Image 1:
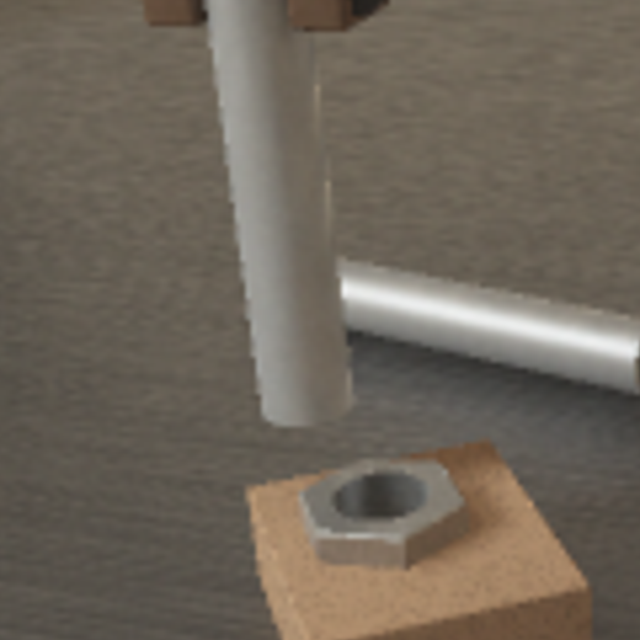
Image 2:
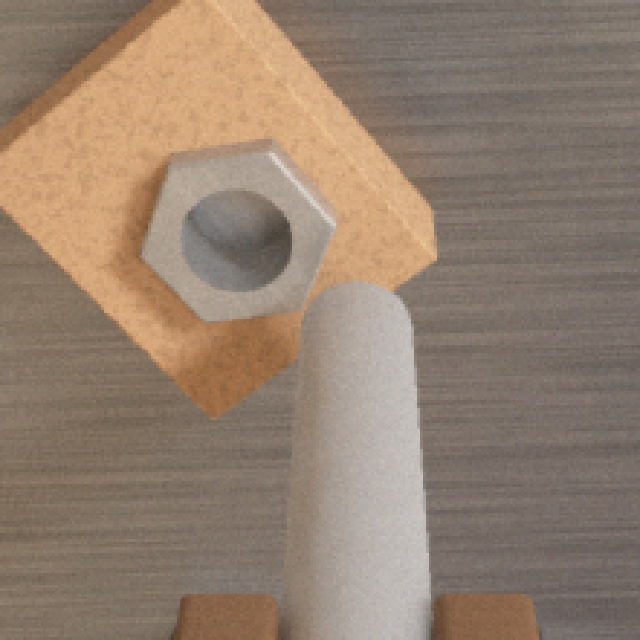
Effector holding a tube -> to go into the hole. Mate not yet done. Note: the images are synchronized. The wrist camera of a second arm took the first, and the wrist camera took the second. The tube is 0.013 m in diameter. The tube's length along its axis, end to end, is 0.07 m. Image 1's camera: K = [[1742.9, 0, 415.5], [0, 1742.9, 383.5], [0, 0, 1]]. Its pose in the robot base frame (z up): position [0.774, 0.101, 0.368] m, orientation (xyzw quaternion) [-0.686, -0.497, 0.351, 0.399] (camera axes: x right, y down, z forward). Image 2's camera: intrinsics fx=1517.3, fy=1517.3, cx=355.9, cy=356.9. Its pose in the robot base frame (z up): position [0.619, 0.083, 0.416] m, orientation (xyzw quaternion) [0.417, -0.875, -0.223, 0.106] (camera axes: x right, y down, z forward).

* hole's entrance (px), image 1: [381, 495]
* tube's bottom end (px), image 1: [308, 405]
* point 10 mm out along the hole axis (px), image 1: [374, 430]
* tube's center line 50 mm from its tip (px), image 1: [264, 57]
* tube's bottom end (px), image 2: [356, 331]
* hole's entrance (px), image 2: [236, 241]
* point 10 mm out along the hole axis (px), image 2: [230, 278]
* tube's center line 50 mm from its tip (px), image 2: [356, 598]
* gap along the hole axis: 8 mm
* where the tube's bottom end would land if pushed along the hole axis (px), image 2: [356, 300]
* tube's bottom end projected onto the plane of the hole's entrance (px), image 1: [314, 456]
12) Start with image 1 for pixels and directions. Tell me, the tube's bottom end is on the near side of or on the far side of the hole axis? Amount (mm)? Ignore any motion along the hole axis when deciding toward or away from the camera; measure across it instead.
far side, 14 mm
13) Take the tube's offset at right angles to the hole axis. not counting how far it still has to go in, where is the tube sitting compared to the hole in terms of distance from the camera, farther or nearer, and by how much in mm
farther, 14 mm
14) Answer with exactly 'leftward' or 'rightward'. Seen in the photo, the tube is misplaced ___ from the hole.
leftward
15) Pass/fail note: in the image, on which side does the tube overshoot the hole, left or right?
Left
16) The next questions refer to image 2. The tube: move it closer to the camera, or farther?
Closer
